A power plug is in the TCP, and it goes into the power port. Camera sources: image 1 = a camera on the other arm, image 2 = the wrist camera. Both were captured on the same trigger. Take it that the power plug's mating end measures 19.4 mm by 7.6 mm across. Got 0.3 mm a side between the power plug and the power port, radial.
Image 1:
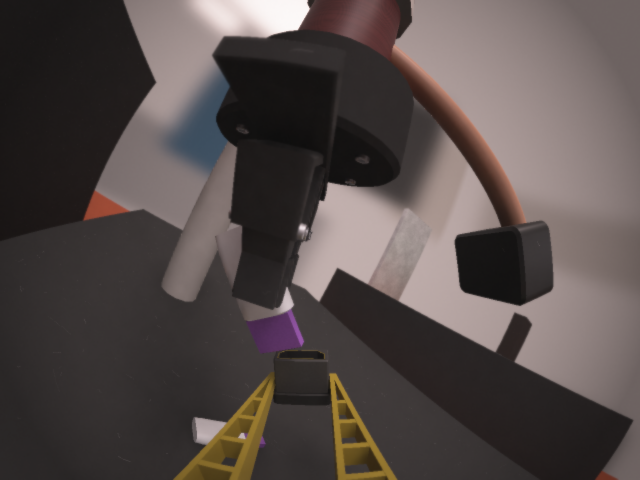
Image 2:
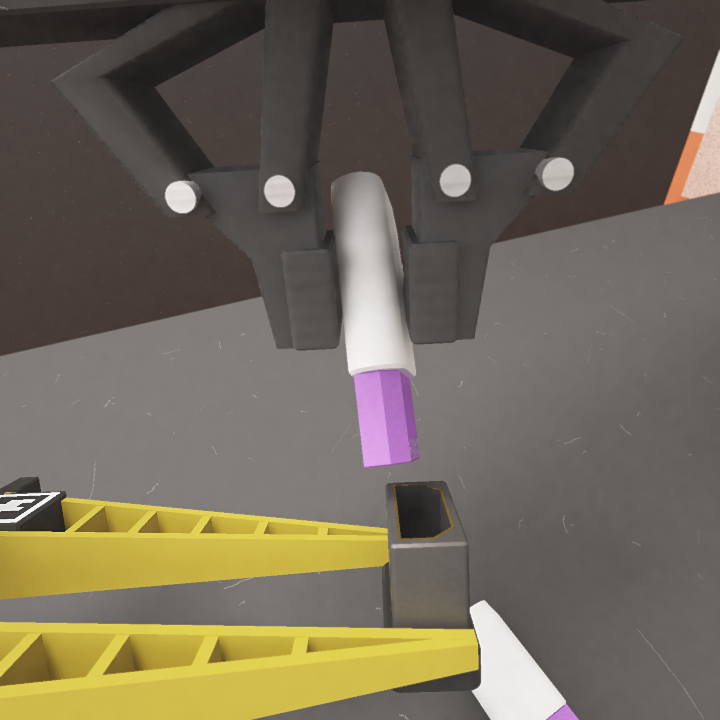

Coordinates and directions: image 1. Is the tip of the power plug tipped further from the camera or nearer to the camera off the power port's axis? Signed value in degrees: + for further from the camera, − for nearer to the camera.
2

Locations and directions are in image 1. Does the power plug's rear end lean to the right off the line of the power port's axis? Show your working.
Tip at (282, 346)
50 mm back along its center line: (240, 235)
If it were straight, that would be at (280, 228)
The difference has a component of 40.0 px to the left
At about 2.47 px/mm, that's 40.0 / 2.47 = 16.2 mm
Its rear end leans asin(16.2 / 50) = 19° that way, so its tip points to the right
=> No

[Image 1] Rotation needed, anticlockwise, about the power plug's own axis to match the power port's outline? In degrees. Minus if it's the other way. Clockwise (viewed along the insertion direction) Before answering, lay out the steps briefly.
Across its tip, its midline runs from (263, 349) to (303, 342)
Matched to the power port, that would run from (262, 351) to (304, 340)
So it's rolled about 10° clockwise
=> 10

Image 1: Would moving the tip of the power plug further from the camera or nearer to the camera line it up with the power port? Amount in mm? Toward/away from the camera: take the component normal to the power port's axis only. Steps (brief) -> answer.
Image 1: tip at (282, 346), power port at (301, 354)
Image 2: tip at (395, 462), power port at (421, 508)
Let g be the gap along the axis, d the offset away from image 1's camera, and s the offset to the right in image 1
s ≈ -8.0 mm
In image 1 it looks 3.6 mm out along the axis: 0.9 g + 0.44 d + 0.02 s = 3.6
In image 2 it looks -4.4 mm across the axis (right is positive): 0.98 d + 0.2 s = -4.4
Solving: g = 5.6 mm, d = -2.9 mm
=> 2.9 mm further

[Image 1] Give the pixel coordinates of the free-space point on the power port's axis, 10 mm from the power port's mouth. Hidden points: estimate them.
(301, 334)

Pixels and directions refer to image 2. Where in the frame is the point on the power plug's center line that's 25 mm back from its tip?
(379, 332)

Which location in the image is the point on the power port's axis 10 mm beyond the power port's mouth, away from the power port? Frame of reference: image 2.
(419, 452)

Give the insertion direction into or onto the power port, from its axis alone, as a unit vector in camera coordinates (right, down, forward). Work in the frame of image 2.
[0.05, 0.99, 0.15]

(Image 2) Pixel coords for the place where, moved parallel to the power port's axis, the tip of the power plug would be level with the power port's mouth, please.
(397, 490)

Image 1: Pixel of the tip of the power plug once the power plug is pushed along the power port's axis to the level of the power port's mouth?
(283, 357)

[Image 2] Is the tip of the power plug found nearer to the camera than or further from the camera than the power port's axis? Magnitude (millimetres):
7.4 mm further

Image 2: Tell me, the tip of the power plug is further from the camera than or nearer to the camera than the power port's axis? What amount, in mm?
7.4 mm further
